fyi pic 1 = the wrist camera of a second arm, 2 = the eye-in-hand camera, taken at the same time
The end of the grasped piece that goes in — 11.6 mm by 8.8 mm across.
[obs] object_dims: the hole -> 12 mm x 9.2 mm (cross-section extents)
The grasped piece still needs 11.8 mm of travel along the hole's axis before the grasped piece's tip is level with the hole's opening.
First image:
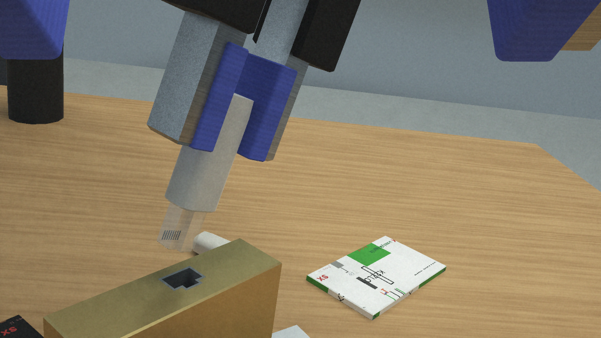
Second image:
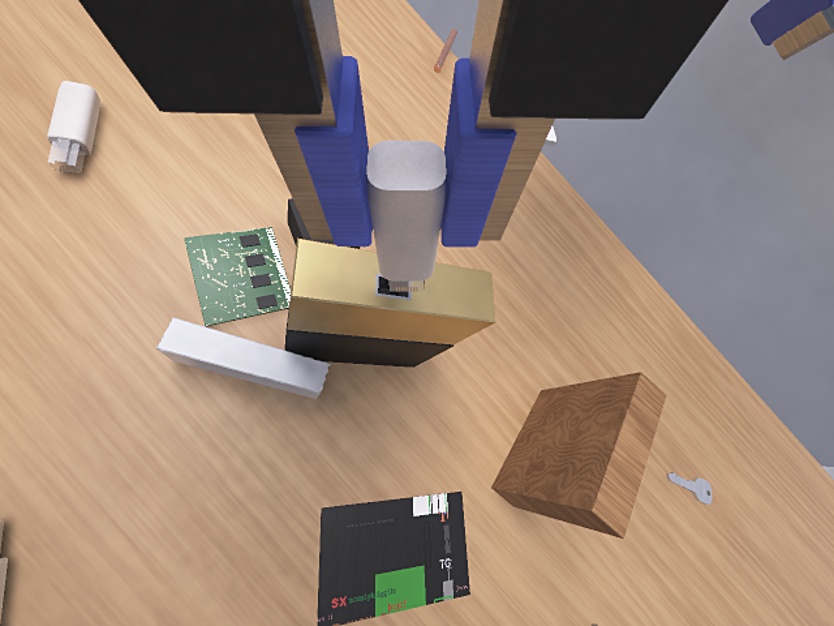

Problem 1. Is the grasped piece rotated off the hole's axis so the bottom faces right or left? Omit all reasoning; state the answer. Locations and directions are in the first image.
left
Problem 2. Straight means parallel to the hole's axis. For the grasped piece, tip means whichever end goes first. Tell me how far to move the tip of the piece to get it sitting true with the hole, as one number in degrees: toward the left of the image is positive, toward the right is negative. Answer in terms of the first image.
-15°
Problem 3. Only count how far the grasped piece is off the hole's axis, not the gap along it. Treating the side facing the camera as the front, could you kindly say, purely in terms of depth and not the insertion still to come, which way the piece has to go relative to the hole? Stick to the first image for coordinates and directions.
Toward the front
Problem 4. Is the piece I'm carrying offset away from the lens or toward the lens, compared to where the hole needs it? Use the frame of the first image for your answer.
It's offset away from the lens.
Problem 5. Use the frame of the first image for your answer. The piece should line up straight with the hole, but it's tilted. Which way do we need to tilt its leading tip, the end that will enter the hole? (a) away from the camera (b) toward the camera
a
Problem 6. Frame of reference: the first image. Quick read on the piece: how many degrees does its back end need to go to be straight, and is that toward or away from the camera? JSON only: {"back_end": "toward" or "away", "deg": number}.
{"back_end": "toward", "deg": 11}
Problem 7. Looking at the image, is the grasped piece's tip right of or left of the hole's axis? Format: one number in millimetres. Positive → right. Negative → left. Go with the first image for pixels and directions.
-3.1
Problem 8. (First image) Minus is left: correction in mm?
3.1 mm
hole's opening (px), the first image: (182, 278)
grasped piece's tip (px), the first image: (175, 245)
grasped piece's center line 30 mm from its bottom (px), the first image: (204, 163)
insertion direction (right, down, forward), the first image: [-0.13, 0.92, 0.37]
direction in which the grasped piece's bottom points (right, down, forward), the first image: [-0.35, 0.93, 0.12]
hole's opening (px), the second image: (393, 286)
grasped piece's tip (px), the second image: (406, 283)
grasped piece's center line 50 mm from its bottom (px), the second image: (406, 182)
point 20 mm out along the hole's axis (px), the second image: (411, 263)
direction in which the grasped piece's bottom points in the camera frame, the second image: [-0.03, 0.36, 0.93]
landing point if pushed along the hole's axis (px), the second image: (396, 295)
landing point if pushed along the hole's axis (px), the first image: (173, 275)
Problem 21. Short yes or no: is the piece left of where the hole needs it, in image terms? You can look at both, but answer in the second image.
No
